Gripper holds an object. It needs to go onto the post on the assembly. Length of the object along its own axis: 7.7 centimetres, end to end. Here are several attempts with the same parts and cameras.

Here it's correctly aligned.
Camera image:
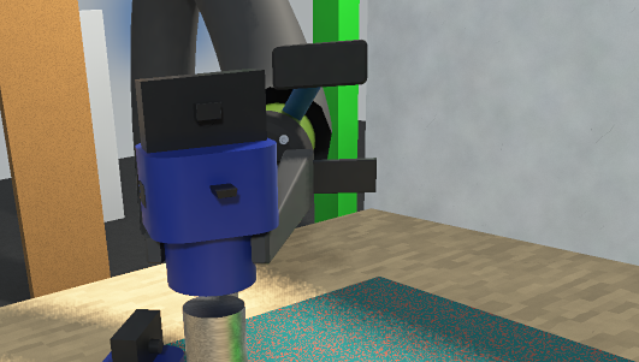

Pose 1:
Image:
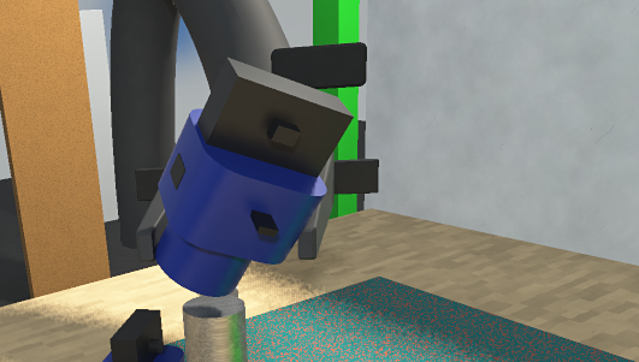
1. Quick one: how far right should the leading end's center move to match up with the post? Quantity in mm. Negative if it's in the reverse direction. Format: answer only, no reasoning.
+5.8
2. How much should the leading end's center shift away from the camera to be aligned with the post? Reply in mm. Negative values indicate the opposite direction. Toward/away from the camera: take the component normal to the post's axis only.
0.0
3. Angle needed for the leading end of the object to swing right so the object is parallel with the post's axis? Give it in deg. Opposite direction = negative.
+27
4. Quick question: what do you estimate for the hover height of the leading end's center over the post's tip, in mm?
16.5 mm

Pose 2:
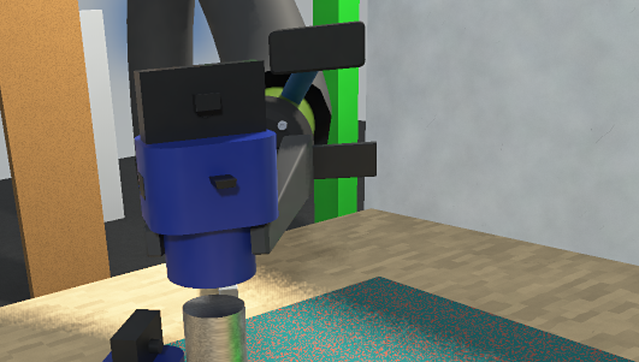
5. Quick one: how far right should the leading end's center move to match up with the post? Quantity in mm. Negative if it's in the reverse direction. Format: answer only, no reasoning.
0.0
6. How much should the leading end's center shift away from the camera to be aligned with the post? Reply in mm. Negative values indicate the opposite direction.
0.0
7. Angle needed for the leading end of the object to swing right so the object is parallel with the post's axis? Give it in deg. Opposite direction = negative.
0
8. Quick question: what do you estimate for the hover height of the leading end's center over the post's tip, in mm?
13.6 mm

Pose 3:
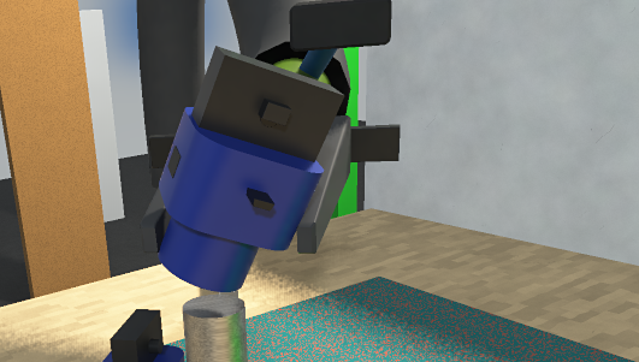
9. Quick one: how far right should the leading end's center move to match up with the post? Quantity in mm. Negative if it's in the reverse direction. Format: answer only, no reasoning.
+4.0
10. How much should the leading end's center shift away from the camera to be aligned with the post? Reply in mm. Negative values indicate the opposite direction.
+3.8
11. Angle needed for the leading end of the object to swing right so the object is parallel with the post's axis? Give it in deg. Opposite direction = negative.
+24
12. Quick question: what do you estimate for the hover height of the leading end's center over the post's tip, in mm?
17.3 mm

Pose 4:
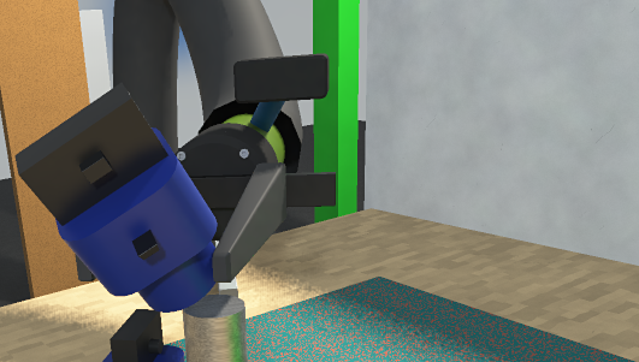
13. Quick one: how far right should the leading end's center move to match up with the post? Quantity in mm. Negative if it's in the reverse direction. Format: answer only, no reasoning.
+11.3
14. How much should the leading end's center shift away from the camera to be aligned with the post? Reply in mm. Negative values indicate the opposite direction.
-3.1
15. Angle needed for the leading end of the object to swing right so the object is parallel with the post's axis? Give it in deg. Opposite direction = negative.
-24
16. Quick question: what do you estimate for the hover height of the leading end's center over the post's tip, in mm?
11.4 mm

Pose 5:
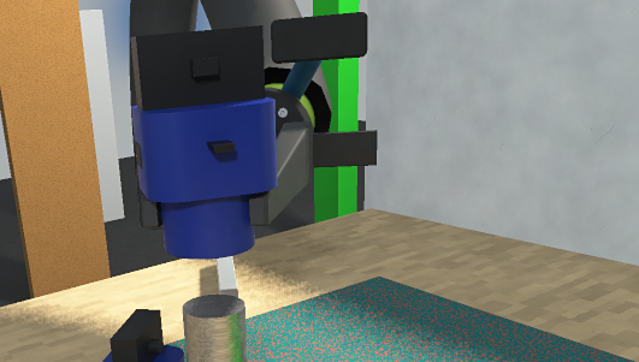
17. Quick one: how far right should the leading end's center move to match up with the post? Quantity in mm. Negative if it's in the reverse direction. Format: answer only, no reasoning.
0.0
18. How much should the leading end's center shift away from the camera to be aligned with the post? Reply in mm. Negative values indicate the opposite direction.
0.0
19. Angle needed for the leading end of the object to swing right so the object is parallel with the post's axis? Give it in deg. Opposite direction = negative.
0
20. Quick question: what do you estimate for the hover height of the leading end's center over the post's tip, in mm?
24.8 mm

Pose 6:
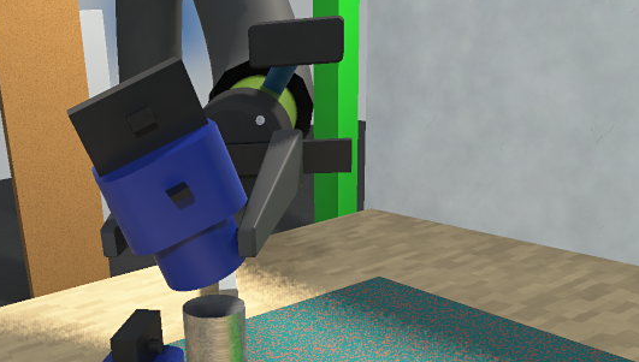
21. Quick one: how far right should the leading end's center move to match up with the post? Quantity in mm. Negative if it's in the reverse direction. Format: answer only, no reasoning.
+1.5
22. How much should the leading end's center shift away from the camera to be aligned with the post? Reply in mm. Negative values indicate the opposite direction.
-7.0
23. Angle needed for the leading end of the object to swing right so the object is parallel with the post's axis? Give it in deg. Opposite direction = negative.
-19
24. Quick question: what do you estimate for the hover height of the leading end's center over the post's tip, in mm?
13.9 mm
